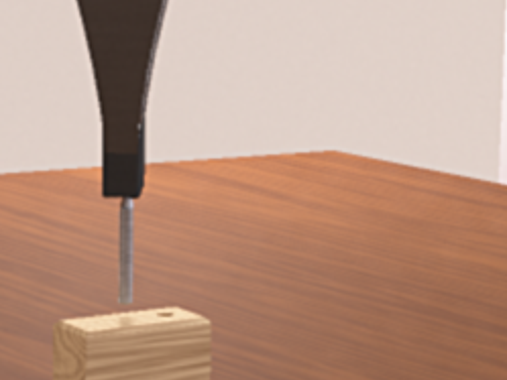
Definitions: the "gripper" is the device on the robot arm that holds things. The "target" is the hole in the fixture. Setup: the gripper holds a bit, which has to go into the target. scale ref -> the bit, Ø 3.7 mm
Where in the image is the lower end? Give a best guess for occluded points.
(125, 303)

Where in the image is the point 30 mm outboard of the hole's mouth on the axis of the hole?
(166, 205)

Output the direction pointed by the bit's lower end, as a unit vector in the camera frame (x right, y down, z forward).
[-0.05, 0.99, 0.14]

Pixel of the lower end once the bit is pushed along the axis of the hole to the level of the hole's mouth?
(125, 313)

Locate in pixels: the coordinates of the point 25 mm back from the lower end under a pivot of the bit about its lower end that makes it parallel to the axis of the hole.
(126, 212)

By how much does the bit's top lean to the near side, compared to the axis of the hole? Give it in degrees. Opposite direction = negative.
-3
